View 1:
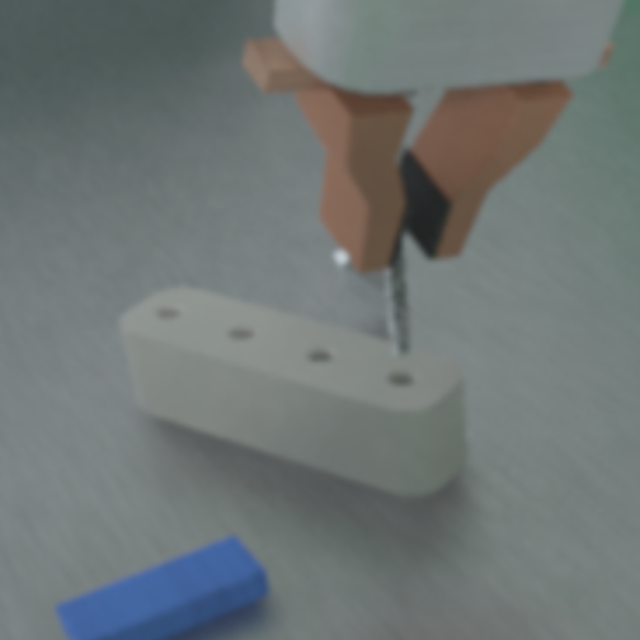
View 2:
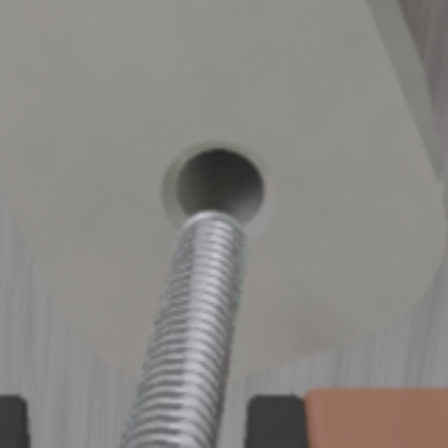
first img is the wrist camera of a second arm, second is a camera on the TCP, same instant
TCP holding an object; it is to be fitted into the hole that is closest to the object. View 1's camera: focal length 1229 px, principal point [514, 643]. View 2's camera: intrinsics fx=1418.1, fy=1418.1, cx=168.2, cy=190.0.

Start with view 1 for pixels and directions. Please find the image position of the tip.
[402, 351]

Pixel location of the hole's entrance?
[402, 377]

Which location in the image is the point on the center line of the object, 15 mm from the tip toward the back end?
[398, 299]

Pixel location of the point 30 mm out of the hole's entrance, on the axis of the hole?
[394, 273]

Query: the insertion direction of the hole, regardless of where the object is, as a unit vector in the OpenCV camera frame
[0.01, 0.73, 0.68]

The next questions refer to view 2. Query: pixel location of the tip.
[213, 243]

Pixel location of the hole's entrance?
[219, 195]

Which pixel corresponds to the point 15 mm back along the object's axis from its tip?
[189, 353]

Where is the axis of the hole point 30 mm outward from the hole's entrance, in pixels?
[169, 417]

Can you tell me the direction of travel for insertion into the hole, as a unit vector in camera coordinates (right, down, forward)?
[0.12, -0.39, 0.91]

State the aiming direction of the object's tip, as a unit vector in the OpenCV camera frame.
[0.12, -0.39, 0.91]

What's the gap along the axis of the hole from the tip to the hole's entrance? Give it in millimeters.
8 mm

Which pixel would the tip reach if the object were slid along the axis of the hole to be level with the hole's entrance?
[222, 197]

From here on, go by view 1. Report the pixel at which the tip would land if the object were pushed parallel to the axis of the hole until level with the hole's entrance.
[404, 377]

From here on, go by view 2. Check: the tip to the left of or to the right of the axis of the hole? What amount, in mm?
0 mm
